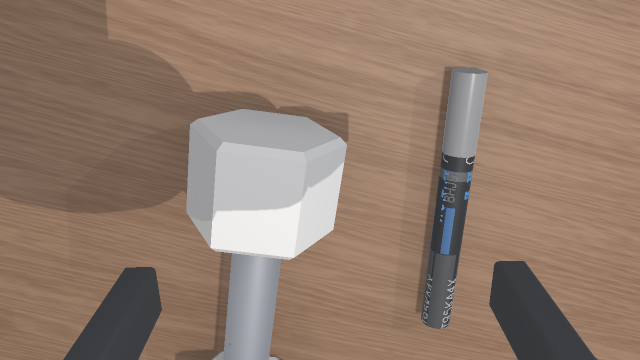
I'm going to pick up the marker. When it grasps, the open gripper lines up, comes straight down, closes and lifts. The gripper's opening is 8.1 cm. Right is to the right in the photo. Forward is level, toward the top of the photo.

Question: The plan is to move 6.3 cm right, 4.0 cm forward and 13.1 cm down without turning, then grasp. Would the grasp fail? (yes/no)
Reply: yes

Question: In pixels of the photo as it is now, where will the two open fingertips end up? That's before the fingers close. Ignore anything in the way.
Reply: (371, 51) and (548, 48)
